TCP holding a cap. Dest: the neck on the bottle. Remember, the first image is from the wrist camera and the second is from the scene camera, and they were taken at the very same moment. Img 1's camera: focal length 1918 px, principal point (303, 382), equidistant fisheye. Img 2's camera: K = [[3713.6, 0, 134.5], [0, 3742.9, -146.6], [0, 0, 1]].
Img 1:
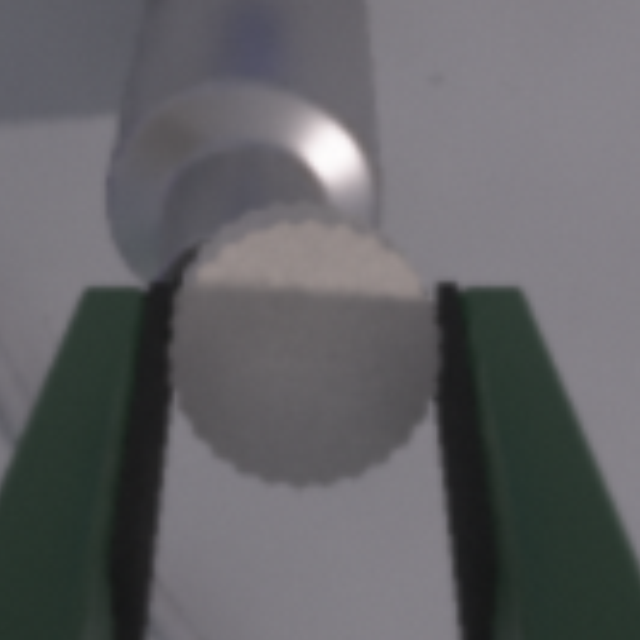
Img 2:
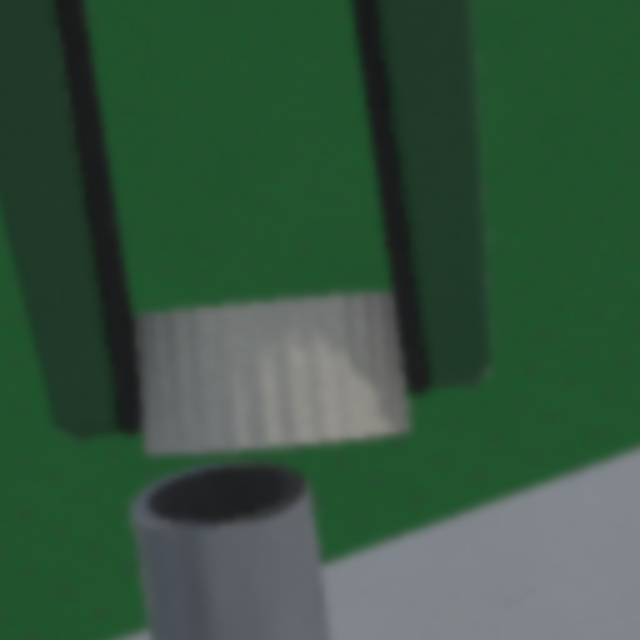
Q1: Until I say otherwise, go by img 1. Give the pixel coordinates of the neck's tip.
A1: (237, 307)

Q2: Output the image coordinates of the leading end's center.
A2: (299, 328)

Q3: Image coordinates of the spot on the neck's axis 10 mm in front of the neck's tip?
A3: (234, 363)

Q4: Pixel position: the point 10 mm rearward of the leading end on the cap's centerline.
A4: (304, 351)

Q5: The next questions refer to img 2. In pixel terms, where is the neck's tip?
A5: (219, 493)

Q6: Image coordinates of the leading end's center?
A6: (277, 441)

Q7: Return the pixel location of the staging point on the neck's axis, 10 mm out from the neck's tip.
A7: (202, 383)

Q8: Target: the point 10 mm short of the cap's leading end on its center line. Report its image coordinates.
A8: (265, 324)

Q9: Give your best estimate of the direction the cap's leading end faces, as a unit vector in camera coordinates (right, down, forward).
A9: [0.09, 0.99, -0.13]

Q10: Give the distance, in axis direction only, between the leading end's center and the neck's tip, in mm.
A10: 3.9 mm

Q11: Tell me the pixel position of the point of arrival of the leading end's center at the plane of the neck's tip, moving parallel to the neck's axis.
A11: (283, 484)

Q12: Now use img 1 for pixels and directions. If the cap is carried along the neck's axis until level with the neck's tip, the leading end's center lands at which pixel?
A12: (299, 306)

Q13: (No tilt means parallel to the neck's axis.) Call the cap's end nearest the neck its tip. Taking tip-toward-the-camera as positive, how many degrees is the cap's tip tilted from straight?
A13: -18 degrees

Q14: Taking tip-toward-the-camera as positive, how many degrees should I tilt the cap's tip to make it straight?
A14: 18 degrees

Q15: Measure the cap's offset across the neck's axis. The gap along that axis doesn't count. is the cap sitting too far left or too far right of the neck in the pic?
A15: too far right

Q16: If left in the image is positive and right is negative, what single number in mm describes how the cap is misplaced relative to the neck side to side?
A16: -5.6 mm

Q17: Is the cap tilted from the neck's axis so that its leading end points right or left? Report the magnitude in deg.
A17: Left, 2°

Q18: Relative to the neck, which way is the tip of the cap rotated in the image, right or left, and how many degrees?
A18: Left, 2 degrees

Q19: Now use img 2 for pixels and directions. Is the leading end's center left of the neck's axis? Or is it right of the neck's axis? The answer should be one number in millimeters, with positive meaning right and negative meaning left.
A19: 5.6

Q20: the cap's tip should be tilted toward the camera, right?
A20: no

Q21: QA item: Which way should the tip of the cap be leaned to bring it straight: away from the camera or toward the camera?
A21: The tip should be leaned 18° away from the camera.
